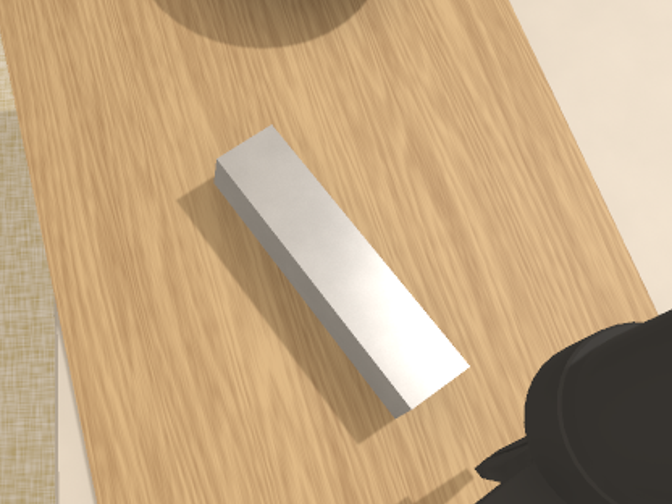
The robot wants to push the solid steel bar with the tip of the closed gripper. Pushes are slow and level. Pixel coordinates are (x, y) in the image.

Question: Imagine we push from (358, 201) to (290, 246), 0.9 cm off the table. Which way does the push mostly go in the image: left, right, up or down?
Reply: left

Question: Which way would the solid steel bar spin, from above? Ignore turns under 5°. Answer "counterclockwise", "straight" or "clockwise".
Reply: counterclockwise
